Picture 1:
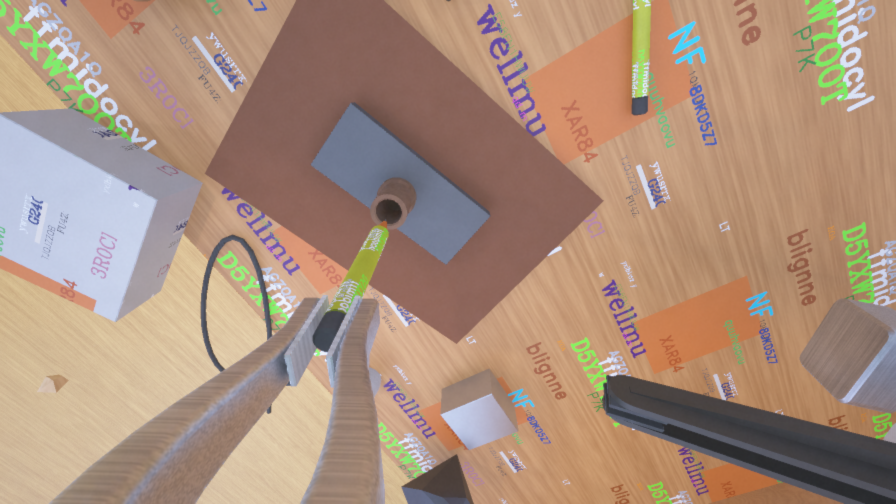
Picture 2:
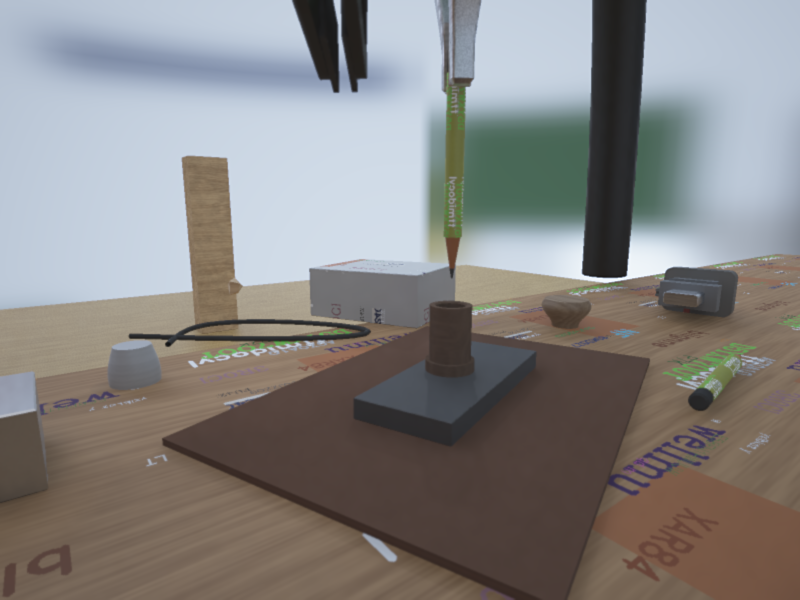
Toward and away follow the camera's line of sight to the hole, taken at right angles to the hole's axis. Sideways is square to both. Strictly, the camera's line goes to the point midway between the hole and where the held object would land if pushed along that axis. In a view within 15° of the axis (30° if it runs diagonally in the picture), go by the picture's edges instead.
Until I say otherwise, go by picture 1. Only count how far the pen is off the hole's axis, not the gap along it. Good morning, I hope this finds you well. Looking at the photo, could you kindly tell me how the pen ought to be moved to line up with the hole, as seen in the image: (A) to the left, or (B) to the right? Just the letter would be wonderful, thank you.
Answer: A
